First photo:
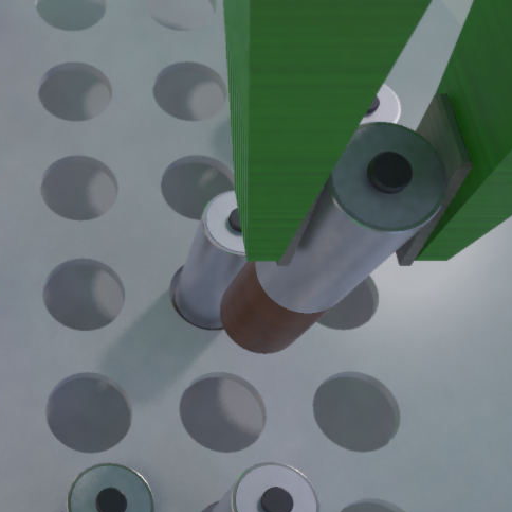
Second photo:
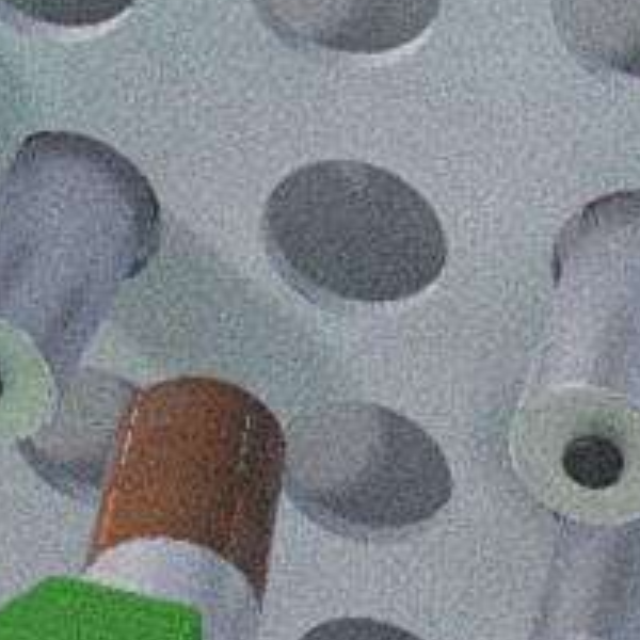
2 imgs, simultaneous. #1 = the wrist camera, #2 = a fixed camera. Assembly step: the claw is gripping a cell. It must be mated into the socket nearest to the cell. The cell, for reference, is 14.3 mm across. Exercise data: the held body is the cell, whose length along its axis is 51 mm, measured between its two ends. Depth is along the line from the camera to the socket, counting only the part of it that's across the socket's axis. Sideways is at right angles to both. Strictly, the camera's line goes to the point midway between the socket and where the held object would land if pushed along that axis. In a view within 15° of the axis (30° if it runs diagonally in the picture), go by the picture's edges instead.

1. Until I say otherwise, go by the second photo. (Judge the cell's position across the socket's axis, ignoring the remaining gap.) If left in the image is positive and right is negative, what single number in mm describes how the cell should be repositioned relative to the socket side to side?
-5 mm
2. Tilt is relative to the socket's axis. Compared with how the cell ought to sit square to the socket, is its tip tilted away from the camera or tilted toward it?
Away from the camera
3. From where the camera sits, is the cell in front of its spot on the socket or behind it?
behind
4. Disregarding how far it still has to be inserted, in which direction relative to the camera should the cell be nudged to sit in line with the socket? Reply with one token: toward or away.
toward
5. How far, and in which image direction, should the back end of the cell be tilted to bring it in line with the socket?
8° to the left
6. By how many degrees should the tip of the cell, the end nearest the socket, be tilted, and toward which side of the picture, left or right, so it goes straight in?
8° to the right
